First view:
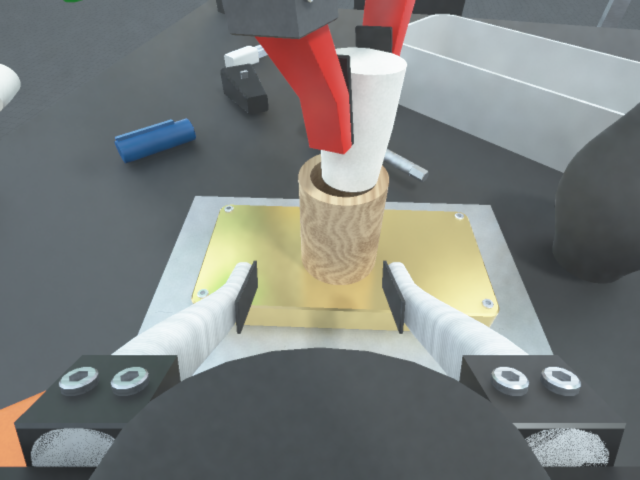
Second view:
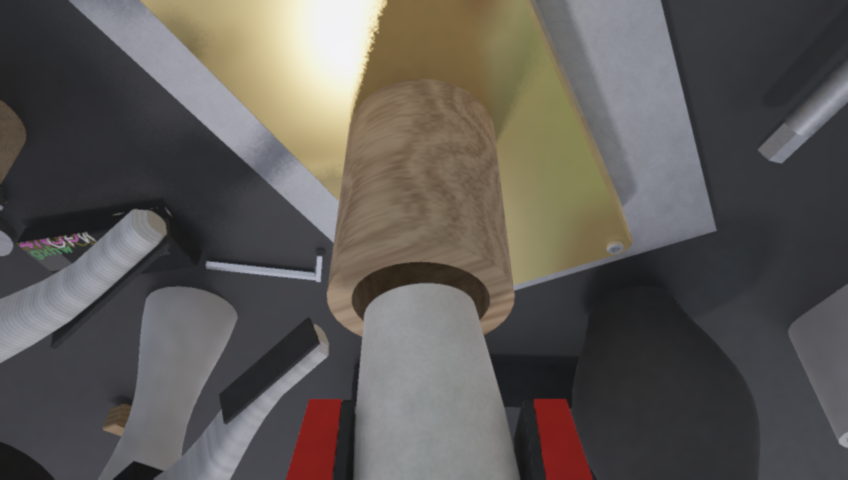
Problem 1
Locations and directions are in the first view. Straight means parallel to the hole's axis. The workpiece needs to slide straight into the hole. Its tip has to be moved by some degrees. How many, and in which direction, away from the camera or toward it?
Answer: 4 degrees, away from the camera.
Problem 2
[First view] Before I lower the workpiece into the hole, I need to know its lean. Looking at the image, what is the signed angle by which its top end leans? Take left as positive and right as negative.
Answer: -2°
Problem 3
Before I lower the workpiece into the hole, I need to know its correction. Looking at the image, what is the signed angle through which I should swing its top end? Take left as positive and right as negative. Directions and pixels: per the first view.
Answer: 2°
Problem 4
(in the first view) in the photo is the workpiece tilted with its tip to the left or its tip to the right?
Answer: left
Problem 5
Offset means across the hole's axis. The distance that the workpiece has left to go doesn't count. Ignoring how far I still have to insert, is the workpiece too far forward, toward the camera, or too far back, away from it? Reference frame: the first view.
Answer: It's too far forward.
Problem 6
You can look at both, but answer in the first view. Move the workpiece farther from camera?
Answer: Yes
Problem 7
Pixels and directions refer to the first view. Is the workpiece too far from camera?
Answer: No
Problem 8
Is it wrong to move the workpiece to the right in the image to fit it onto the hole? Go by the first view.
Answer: Yes
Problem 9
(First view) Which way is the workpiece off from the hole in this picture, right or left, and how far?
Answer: Right, 2.4 mm
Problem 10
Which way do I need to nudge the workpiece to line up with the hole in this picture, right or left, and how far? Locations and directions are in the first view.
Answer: Left, 2.4 mm
